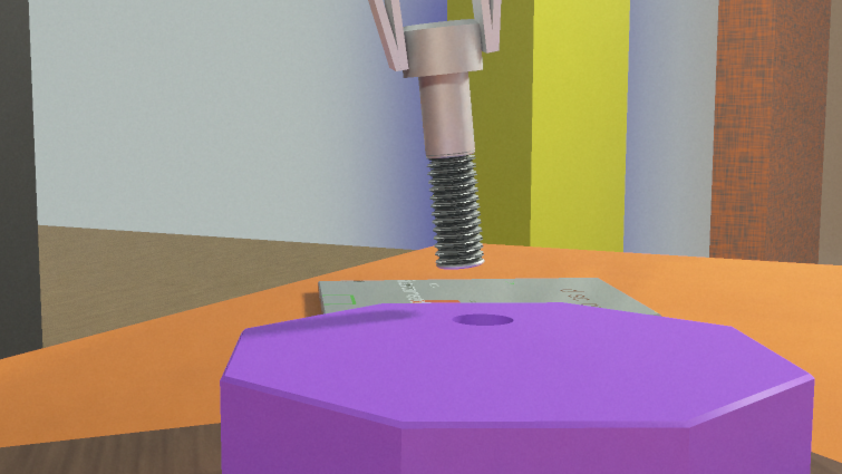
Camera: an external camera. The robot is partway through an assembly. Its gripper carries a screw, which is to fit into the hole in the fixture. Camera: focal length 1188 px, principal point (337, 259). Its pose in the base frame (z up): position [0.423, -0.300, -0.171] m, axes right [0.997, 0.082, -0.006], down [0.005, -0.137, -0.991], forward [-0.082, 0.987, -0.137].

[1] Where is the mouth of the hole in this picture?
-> (482, 319)
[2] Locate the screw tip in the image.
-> (460, 264)
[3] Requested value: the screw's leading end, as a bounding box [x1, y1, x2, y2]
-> [436, 260, 484, 269]
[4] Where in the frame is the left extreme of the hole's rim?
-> (451, 319)
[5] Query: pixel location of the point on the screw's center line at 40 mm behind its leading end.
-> (441, 62)
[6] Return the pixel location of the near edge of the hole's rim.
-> (482, 325)
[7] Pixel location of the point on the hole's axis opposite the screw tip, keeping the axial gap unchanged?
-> (483, 275)
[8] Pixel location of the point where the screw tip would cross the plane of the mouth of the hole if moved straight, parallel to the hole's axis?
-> (460, 306)
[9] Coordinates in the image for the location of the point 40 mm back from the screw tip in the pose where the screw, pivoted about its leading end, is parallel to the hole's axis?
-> (462, 61)
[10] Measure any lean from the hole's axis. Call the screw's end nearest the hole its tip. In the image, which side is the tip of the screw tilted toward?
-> Right
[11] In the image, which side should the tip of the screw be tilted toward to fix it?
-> Left
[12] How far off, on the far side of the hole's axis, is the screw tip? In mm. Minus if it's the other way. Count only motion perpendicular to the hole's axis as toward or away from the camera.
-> 13.4
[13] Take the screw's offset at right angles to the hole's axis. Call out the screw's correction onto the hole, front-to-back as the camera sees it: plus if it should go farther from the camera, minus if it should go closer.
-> -13.4 mm
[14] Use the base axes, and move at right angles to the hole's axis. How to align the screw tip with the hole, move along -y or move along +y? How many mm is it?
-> -y, 13.6 mm
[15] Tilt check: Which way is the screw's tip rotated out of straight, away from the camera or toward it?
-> The tip is rotated 2° away from the camera.
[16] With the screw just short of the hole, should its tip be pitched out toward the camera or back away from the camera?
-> Out toward the camera
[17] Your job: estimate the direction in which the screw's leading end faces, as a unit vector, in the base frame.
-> [0.10, 0.03, -0.99]
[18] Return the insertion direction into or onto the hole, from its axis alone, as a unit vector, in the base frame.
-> [0.00, 0.00, -1.00]
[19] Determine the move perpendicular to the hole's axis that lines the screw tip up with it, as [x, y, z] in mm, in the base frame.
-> [4.0, -13.6, 0.0]
